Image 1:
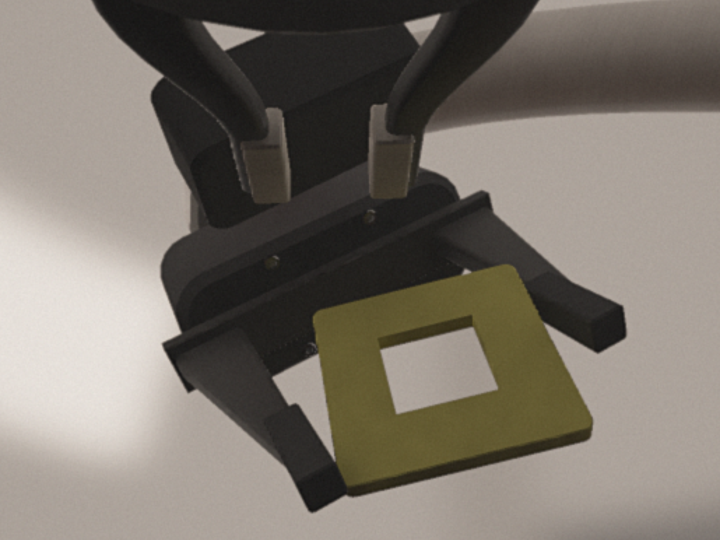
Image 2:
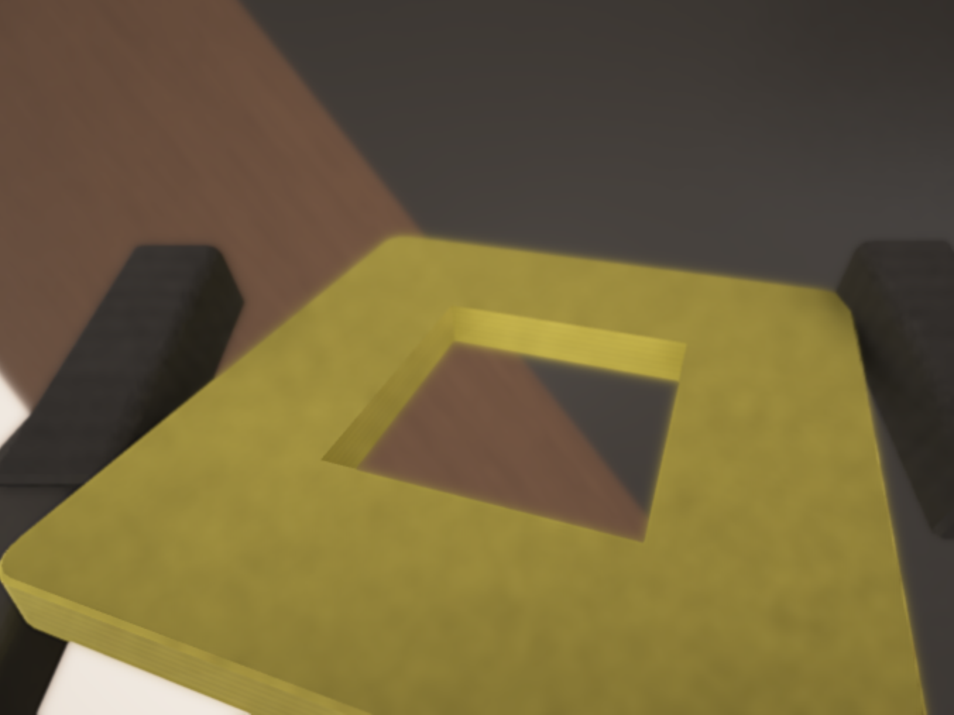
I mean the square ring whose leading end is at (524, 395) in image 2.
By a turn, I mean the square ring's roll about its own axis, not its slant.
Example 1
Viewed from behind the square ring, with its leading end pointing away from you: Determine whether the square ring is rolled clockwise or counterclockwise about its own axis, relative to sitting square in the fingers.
Counterclockwise
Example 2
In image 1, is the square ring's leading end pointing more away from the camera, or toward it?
Toward
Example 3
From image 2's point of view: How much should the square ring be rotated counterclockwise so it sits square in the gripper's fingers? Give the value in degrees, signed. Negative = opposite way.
+18
